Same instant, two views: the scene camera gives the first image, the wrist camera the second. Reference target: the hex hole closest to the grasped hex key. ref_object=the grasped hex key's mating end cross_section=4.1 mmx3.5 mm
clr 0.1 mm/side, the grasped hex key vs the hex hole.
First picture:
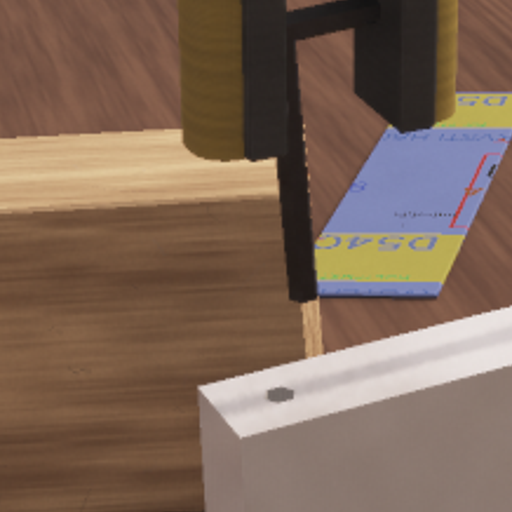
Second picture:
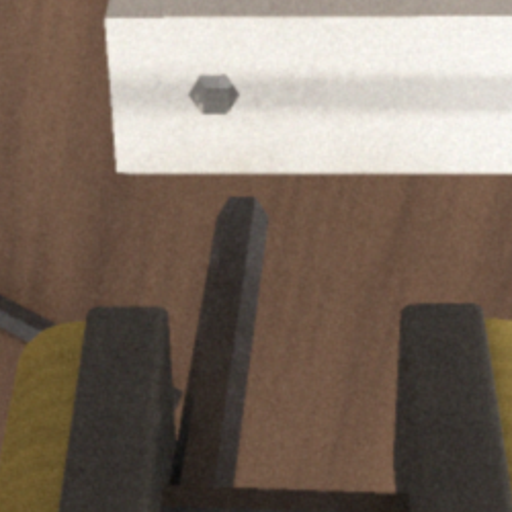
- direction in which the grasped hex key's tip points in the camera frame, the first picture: [0.03, 0.90, 0.43]
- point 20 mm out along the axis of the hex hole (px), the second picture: (200, 222)
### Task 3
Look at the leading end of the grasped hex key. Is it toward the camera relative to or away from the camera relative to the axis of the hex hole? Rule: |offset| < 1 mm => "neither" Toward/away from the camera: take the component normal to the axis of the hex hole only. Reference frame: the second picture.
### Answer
away
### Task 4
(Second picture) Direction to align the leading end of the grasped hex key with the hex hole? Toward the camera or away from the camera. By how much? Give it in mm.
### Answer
2 mm toward
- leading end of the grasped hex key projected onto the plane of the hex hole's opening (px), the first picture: (307, 397)
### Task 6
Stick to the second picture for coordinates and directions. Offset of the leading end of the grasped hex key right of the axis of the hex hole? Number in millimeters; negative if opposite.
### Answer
3
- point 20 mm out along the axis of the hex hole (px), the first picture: (273, 260)
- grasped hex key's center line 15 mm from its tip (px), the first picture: (294, 191)
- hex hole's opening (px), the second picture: (213, 94)
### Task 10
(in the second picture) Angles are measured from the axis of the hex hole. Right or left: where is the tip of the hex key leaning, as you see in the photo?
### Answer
right
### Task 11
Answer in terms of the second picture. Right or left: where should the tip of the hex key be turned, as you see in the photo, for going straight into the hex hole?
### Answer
left
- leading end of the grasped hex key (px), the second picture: (243, 215)
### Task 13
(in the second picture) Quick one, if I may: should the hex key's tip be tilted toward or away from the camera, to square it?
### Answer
Toward
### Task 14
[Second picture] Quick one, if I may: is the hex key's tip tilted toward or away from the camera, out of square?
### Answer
Away
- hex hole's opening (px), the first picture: (279, 394)
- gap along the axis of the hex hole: 15 mm
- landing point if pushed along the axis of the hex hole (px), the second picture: (249, 120)
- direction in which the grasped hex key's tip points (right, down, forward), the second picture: [0.08, -0.61, 0.79]
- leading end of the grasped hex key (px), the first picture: (304, 297)
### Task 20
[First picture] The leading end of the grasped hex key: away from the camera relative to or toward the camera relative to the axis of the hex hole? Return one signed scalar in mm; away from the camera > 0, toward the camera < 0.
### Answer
-1
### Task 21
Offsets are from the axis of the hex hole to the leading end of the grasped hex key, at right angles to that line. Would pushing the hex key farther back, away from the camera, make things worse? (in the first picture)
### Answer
No
